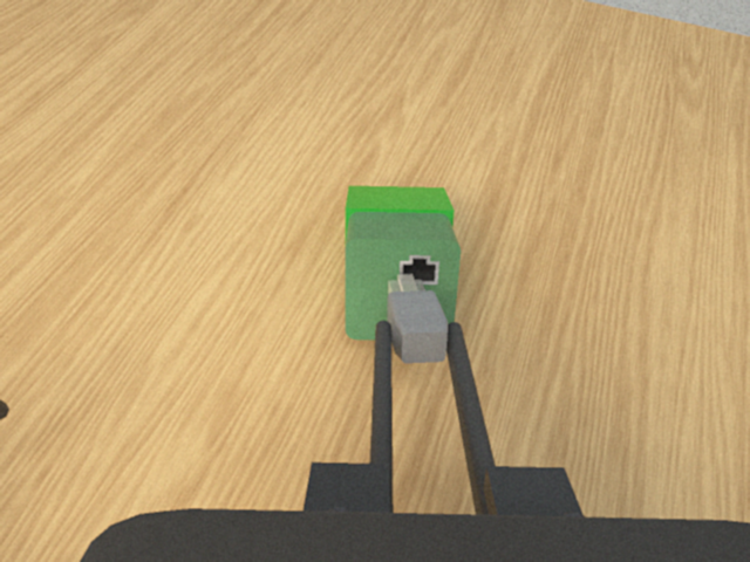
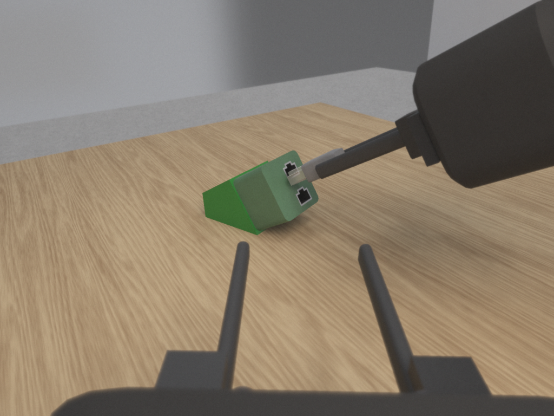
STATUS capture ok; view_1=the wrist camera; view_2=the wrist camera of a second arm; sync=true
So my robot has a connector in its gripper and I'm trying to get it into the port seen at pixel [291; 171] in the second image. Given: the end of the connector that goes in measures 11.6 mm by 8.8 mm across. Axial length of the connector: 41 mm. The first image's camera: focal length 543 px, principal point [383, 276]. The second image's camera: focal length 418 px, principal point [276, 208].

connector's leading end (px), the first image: [404, 288]
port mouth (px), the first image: [418, 272]
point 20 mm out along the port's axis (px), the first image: [423, 297]
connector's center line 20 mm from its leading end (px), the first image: [413, 314]
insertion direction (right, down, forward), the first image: [-0.02, -0.42, 0.91]
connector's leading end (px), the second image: [293, 178]
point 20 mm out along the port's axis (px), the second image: [312, 161]
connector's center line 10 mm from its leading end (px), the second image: [304, 173]
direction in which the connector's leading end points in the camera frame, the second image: [-0.72, 0.29, 0.63]
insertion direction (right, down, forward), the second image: [-0.67, 0.25, 0.70]
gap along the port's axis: 0.27 cm
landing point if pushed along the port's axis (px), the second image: [290, 180]
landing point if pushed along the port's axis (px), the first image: [404, 284]
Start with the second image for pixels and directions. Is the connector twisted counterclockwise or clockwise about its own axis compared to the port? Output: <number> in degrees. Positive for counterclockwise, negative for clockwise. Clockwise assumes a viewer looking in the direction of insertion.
0.3
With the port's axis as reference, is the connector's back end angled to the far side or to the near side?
far side
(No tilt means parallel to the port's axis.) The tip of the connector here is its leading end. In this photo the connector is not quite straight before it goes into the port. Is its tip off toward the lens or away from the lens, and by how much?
Toward the lens, 5.2°
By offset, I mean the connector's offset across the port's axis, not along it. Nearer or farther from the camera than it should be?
nearer
